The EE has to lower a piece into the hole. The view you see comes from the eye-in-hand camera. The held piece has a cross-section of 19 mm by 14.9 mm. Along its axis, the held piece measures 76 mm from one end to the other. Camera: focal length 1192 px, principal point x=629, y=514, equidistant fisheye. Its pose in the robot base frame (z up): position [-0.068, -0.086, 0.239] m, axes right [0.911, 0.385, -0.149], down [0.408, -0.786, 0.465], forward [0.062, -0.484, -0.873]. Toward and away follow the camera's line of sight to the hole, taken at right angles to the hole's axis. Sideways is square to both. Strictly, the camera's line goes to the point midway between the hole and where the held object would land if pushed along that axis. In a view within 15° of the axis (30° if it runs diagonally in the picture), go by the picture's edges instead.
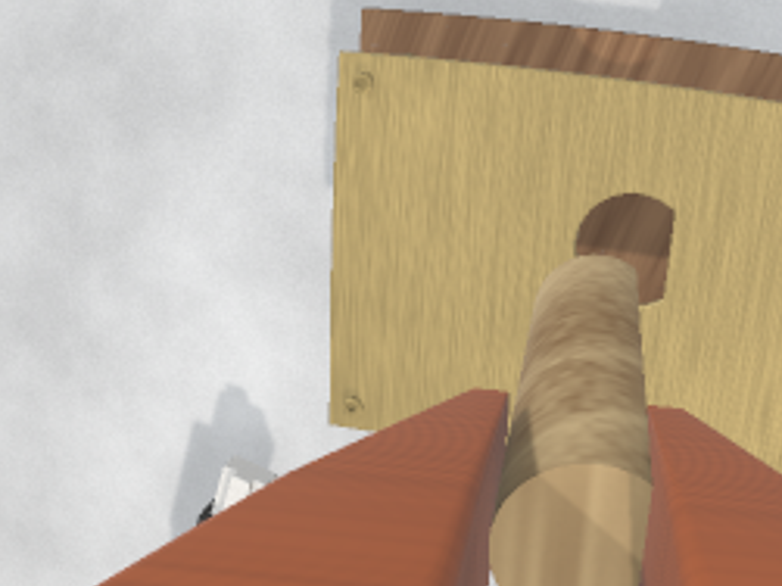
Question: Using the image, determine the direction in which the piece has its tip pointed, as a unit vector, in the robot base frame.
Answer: [-0.15, -0.08, -0.99]
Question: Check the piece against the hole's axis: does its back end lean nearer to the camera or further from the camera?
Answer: Nearer
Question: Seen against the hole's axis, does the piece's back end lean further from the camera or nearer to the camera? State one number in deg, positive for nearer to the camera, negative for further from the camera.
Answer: +5
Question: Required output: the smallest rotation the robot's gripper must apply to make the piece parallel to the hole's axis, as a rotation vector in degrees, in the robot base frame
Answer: [4, -8, 0]
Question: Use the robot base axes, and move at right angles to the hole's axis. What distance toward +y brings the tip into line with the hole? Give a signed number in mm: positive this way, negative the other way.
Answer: 0
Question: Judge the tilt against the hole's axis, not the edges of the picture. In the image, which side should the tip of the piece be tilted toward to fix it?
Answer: Right
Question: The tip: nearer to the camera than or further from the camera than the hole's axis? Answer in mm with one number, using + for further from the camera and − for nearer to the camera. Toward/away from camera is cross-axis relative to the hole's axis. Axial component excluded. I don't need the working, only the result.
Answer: 0
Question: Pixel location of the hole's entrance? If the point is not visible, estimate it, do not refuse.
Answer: x=632, y=251
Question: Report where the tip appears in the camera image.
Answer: x=595, y=314
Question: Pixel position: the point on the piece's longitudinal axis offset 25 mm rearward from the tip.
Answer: x=593, y=370
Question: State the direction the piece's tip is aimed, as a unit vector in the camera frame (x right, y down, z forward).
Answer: [-0.02, -0.46, 0.89]
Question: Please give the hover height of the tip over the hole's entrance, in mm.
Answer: 38
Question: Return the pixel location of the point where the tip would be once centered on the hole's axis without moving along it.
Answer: x=596, y=315
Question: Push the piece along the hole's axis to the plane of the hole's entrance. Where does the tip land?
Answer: x=631, y=249
